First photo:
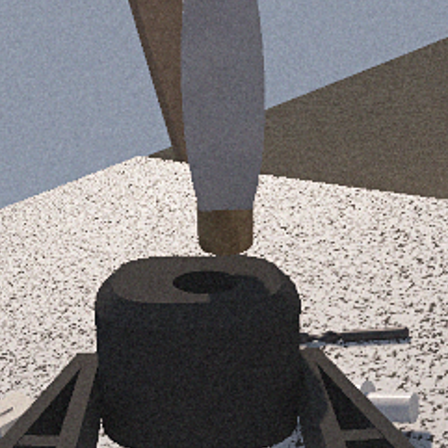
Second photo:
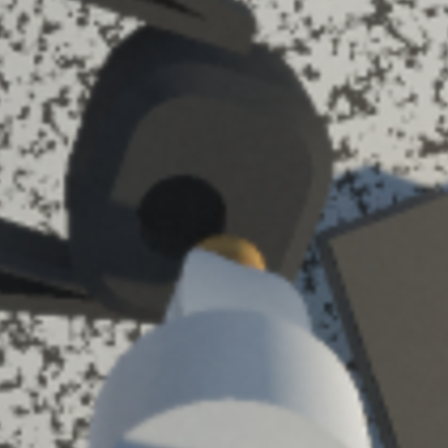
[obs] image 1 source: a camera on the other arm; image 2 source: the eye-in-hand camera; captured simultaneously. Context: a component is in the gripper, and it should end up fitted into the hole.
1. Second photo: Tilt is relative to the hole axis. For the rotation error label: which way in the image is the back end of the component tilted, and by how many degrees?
Left, 5°
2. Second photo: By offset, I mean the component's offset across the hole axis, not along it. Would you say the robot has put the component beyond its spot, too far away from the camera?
Yes
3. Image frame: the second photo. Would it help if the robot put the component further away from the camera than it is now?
No
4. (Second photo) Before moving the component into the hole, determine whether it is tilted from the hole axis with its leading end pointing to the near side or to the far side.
Far side
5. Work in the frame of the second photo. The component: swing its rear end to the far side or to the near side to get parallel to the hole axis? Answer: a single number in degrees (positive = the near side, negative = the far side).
-5
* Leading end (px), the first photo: [225, 244]
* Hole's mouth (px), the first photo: [205, 281]
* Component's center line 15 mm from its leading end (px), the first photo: [222, 120]
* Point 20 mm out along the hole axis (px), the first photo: [202, 105]
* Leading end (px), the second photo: [224, 272]
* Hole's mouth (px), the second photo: [181, 217]
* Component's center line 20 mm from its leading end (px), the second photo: [226, 360]
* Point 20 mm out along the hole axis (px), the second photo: [205, 310]
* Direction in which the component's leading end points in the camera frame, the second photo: [-0.02, -0.15, 0.99]
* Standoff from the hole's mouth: 3.1 mm
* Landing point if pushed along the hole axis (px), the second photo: [220, 259]
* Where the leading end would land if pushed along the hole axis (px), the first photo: [226, 268]
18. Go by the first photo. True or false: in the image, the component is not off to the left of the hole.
True
